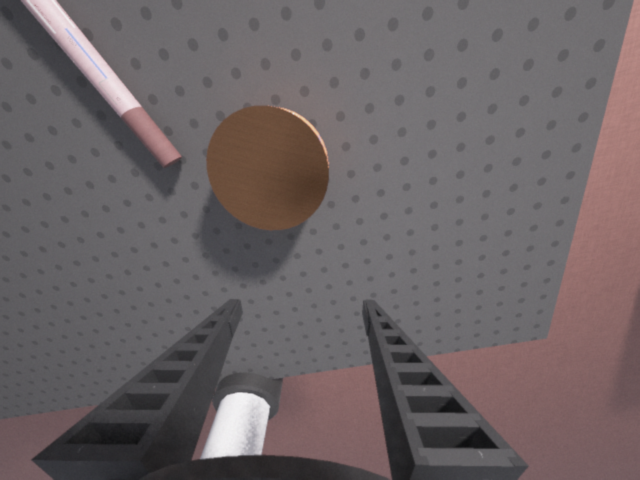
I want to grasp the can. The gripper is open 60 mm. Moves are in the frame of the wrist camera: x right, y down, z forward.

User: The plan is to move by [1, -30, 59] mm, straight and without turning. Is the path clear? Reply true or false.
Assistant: true

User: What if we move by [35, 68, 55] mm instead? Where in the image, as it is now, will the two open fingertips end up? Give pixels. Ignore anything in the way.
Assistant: [314, 377] and [397, 378]

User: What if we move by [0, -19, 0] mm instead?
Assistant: [241, 267] and [362, 268]
